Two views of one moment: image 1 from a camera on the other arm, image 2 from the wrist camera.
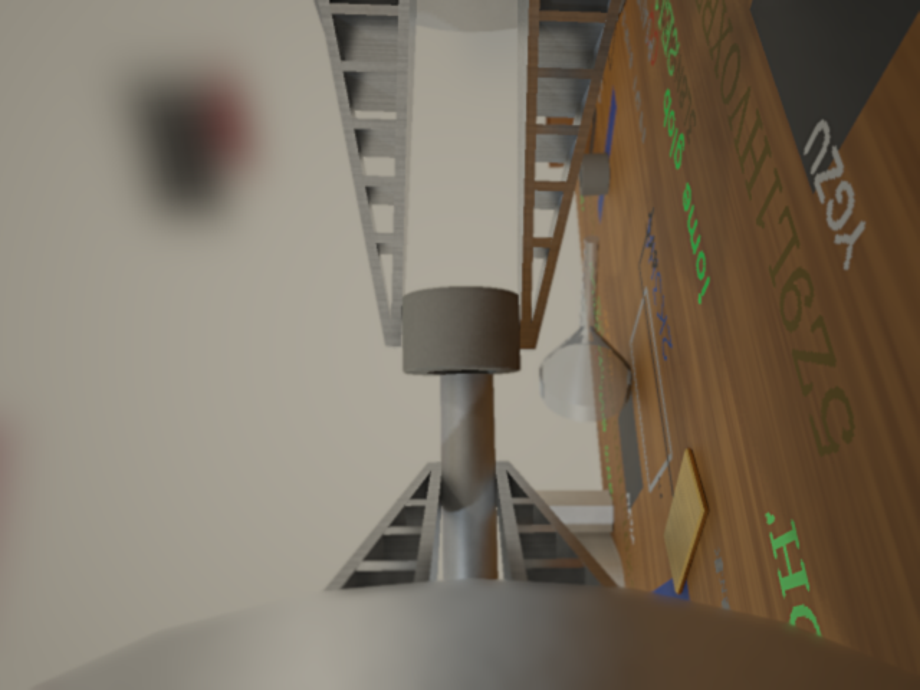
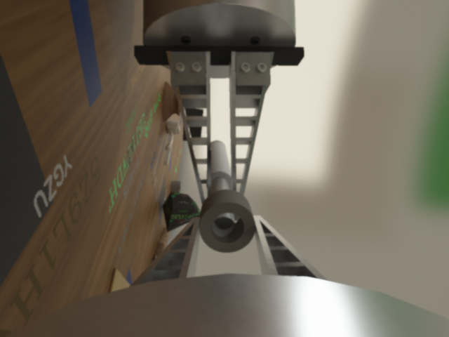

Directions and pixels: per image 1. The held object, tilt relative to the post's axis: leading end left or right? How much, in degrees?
0 deg
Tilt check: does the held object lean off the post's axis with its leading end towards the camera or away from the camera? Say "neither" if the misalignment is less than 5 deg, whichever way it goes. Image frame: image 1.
neither
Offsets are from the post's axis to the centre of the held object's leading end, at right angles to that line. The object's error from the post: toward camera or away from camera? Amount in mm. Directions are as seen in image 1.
Toward camera, 7 mm.
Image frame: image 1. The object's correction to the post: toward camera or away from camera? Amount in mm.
Away from camera, 7 mm.
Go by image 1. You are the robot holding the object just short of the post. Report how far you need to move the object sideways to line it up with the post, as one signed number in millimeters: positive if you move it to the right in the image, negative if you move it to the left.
+1 mm
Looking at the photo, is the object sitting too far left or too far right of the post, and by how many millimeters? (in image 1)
Too far left, 1 mm
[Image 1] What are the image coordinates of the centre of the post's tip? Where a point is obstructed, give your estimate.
(466, 375)
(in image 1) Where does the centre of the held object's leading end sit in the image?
(461, 372)
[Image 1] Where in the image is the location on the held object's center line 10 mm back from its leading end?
(460, 319)
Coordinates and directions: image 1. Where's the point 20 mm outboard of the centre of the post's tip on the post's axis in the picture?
(465, 276)
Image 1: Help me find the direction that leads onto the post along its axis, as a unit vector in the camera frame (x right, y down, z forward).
[0.02, 0.99, -0.11]
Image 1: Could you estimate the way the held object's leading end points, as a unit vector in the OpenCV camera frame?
[0.02, 0.99, -0.11]
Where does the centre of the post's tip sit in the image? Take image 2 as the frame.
(223, 227)
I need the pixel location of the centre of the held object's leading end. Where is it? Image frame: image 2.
(225, 212)
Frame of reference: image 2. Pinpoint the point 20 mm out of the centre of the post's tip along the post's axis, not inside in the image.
(225, 253)
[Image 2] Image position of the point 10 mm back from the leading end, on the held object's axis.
(227, 223)
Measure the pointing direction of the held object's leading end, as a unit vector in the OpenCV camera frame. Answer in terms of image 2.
[-0.05, -0.29, 0.96]
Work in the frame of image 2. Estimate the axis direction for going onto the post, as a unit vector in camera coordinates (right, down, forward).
[-0.05, -0.29, 0.96]
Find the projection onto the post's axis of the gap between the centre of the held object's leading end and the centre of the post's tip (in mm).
0
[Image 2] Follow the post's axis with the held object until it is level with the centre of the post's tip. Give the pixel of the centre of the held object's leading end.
(225, 212)
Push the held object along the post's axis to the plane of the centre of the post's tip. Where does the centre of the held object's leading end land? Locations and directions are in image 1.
(461, 373)
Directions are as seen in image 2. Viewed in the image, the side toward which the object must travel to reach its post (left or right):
Left
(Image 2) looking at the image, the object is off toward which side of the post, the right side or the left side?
the right side
